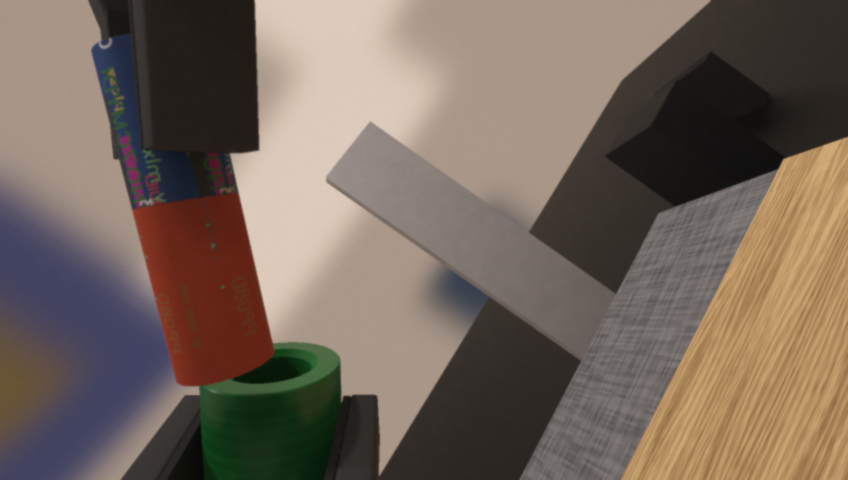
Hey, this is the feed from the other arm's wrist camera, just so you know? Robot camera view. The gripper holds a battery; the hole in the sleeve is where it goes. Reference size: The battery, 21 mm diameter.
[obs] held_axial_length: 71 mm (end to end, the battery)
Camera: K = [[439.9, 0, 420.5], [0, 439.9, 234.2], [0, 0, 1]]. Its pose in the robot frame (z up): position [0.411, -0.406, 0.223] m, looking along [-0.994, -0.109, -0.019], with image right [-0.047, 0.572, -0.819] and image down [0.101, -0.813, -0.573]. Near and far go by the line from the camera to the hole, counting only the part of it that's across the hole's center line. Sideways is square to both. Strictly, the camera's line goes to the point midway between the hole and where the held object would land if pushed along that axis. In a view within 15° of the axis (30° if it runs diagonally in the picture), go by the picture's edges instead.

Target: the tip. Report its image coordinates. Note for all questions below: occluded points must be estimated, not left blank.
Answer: [227, 365]
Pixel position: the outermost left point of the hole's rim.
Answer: [232, 370]
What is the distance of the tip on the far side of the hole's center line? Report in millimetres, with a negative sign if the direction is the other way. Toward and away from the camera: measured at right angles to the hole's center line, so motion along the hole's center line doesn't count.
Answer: -22.5
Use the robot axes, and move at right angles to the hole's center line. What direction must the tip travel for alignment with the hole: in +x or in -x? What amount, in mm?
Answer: -x, 24.9 mm
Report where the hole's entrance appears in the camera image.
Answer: [272, 364]
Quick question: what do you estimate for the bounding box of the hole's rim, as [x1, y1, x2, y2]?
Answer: [232, 350, 311, 380]
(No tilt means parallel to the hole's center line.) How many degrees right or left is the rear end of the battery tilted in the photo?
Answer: 9.5° left.
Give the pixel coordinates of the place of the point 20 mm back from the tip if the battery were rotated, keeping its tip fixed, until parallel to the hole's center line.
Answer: [223, 279]
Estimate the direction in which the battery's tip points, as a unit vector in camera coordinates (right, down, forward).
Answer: [0.17, 0.98, 0.12]
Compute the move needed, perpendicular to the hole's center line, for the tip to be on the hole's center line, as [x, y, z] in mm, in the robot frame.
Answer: [-24.9, 0.3, -0.4]
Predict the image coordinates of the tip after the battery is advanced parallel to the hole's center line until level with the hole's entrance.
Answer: [229, 406]
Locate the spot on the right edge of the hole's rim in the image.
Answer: [311, 359]
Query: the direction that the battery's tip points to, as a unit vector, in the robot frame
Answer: [-0.03, -0.71, -0.70]
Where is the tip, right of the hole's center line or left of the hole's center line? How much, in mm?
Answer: left, 10.8 mm
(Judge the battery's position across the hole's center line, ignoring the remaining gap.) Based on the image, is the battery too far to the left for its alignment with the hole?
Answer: Yes
